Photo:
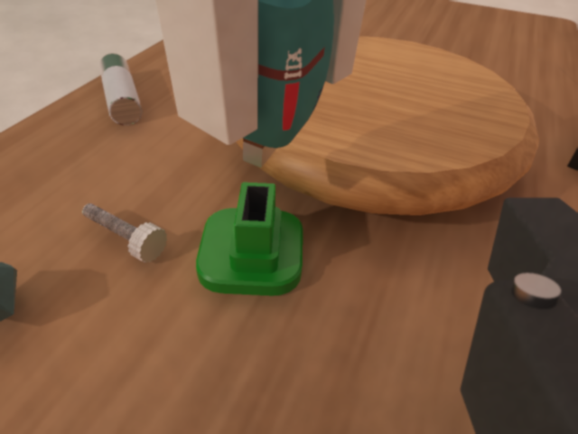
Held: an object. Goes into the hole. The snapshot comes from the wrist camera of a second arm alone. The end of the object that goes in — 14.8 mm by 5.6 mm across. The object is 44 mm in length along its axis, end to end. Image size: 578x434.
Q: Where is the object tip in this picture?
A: (264, 149)

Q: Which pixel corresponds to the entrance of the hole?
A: (255, 202)

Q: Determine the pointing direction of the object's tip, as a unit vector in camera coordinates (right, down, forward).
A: [-0.09, 0.66, 0.74]

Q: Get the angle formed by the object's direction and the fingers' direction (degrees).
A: 4°

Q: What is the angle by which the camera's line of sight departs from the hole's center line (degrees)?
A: 49°

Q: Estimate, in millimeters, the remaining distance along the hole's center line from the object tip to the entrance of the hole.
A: 16.3 mm

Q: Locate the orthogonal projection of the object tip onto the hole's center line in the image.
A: (255, 157)

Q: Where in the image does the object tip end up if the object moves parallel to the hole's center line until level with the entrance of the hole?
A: (264, 195)

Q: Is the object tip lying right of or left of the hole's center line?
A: Right

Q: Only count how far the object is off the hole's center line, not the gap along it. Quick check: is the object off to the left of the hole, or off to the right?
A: It's off to the right.

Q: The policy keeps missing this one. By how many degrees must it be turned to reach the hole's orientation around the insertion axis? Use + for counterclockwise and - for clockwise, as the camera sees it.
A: 23°

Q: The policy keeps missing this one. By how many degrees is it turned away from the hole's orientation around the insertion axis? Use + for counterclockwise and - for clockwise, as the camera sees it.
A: -23°

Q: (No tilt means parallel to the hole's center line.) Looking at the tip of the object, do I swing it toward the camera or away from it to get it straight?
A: Toward

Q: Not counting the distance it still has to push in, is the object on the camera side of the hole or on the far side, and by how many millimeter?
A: On the far side, 3.5 mm.

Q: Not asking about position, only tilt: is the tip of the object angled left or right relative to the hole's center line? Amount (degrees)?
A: Left, 3°

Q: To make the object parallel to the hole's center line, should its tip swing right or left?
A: Right

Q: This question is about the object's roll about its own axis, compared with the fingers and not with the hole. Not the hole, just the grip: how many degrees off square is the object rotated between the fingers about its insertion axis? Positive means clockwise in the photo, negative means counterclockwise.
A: -15°
